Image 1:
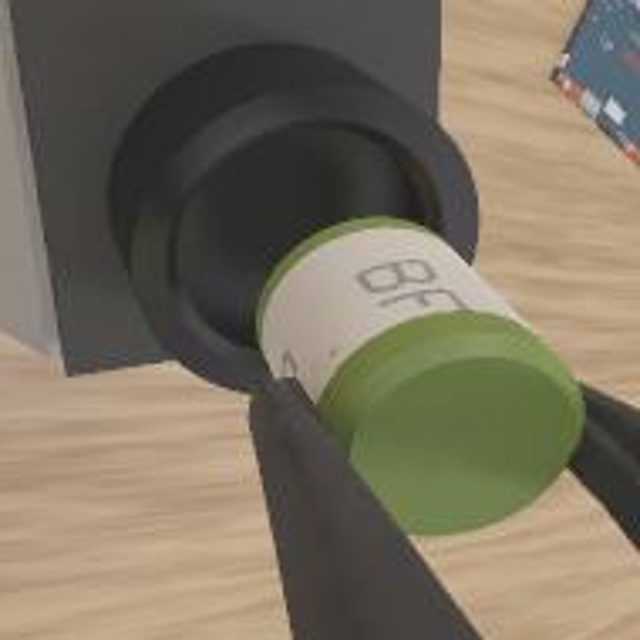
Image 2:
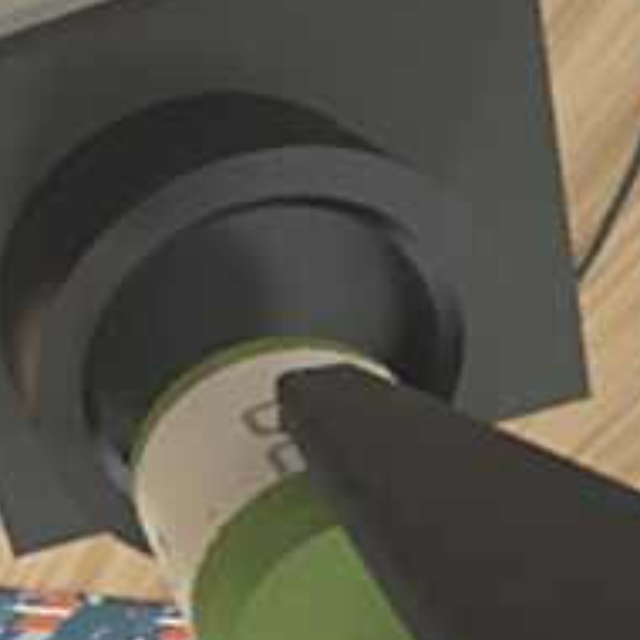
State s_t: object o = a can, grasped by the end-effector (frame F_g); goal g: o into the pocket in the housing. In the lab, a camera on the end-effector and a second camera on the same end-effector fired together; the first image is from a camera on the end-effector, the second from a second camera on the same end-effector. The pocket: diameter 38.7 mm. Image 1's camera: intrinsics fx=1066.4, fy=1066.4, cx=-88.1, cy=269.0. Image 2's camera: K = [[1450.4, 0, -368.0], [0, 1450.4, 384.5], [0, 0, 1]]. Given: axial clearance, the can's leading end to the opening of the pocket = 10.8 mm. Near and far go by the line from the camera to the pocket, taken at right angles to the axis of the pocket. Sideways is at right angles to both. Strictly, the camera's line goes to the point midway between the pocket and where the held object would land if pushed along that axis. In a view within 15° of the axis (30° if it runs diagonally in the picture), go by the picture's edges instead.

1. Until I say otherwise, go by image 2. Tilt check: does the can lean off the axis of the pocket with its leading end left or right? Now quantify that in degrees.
right, 2.4°

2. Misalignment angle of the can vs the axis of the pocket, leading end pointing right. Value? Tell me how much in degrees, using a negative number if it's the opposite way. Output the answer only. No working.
2.4

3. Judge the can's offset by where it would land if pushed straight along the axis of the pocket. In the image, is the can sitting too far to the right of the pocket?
No

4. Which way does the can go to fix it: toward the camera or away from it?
Toward the camera, 2.0 mm.
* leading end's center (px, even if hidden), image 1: x=354, y=304
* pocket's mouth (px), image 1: x=303, y=251
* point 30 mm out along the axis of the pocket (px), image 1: x=373, y=343
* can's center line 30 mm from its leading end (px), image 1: x=440, y=421
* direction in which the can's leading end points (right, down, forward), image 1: [0.02, -0.46, 0.89]
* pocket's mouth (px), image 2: x=270, y=373
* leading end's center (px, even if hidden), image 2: x=268, y=456
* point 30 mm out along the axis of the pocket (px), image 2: x=377, y=495
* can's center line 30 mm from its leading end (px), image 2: x=365, y=606
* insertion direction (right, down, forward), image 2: [0.06, -0.40, 0.92]
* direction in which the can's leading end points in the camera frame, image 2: [0.10, -0.41, 0.91]
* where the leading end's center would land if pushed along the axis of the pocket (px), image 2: x=236, y=415
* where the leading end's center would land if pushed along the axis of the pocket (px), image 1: x=330, y=273

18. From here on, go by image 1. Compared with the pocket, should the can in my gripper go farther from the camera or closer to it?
It should go closer to the camera.

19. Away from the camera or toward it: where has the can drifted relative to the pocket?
Away from it
